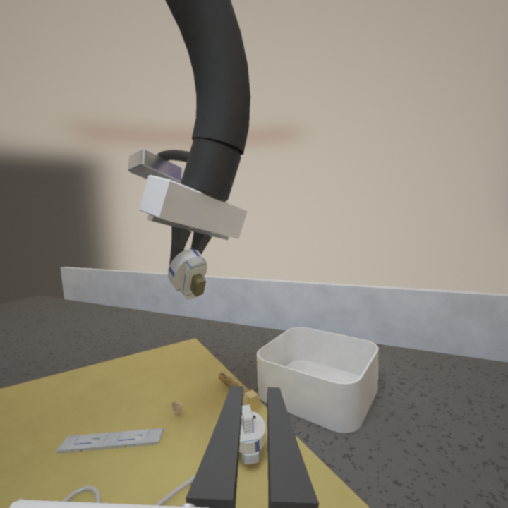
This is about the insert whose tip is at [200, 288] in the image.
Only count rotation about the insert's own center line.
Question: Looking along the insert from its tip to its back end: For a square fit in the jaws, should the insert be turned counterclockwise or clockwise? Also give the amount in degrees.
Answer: 26.1 deg clockwise
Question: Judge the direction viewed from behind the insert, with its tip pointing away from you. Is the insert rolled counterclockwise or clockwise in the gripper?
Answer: clockwise
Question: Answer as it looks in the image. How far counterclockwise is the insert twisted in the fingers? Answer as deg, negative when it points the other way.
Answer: 26.1
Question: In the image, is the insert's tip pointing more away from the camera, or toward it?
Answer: toward
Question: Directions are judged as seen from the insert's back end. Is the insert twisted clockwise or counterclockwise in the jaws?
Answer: clockwise
